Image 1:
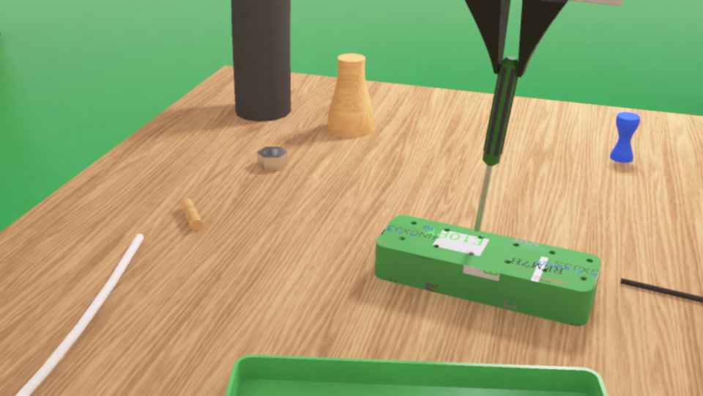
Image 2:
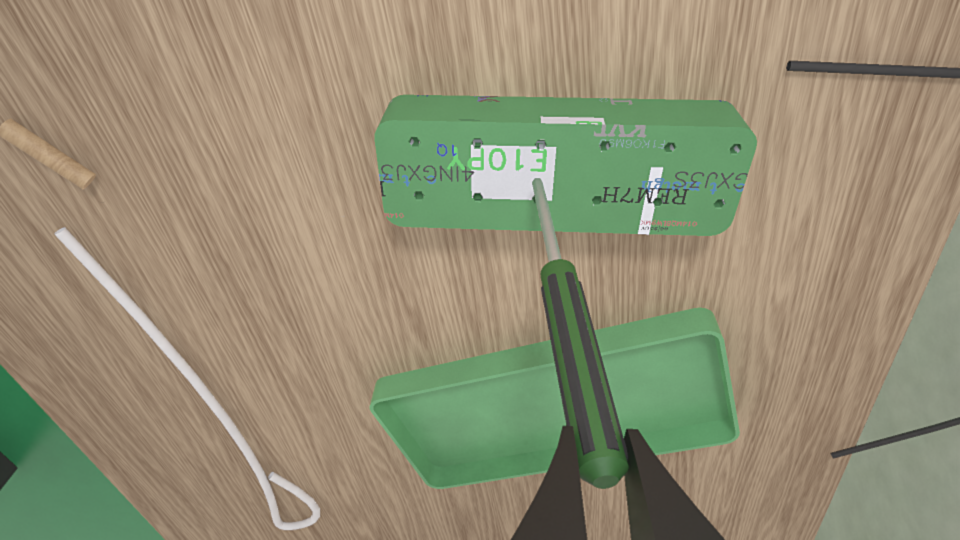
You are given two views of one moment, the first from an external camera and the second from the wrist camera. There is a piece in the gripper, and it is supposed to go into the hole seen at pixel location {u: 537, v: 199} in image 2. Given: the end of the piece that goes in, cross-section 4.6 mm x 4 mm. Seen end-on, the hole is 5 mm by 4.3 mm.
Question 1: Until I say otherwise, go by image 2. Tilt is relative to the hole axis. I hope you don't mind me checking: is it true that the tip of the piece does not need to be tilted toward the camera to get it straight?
Yes
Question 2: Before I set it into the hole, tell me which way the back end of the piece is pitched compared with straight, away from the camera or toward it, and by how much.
Away from the camera by 2°
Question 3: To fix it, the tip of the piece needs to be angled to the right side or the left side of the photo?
It needs to be angled to the right side.
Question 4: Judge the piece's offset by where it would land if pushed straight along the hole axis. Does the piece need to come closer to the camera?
No.
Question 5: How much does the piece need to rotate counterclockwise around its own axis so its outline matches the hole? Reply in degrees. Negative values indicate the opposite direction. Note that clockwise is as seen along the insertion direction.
0
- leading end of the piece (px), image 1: [476, 230]
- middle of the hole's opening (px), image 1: [471, 253]
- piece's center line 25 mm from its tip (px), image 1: [482, 201]
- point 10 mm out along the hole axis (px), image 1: [472, 241]
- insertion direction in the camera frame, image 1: [-0.01, 0.89, 0.45]
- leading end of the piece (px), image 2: [537, 181]
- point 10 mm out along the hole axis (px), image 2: [537, 210]
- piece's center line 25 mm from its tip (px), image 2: [544, 215]
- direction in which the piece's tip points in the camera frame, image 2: [-0.04, -0.64, 0.77]
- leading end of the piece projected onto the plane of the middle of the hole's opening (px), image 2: [536, 168]
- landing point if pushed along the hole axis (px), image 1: [475, 243]
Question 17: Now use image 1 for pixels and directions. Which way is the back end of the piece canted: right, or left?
It's canted right.
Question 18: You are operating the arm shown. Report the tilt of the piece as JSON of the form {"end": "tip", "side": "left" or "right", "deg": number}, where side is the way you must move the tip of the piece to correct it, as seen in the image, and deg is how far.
{"end": "tip", "side": "right", "deg": 5}
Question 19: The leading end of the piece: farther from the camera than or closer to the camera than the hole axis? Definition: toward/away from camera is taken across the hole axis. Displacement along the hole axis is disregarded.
farther
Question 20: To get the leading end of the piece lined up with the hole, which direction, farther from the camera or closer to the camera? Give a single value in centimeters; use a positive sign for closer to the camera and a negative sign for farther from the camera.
+1.5
